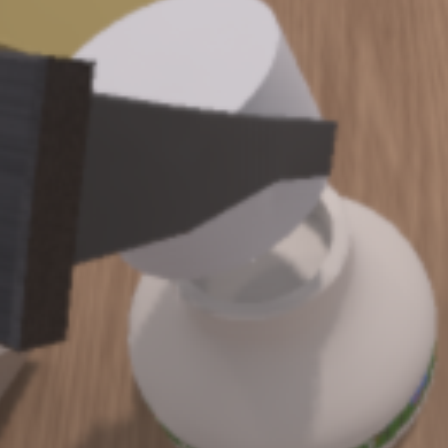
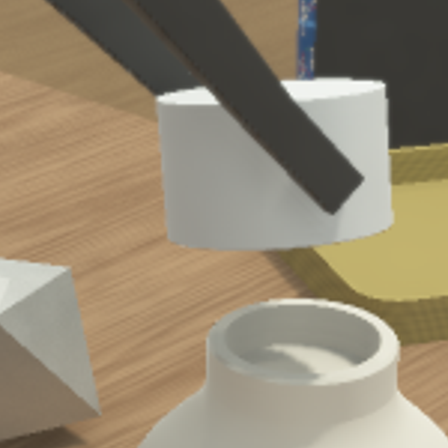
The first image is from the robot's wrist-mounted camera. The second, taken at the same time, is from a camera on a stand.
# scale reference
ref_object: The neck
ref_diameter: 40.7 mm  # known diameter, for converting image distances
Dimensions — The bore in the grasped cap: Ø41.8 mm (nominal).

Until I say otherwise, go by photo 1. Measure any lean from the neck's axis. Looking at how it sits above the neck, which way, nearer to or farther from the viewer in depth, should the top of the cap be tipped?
Toward the viewer

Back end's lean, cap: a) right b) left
b

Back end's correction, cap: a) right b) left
a

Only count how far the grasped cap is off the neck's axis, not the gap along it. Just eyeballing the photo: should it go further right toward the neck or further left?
It should go further right.

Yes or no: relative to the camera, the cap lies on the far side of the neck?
No
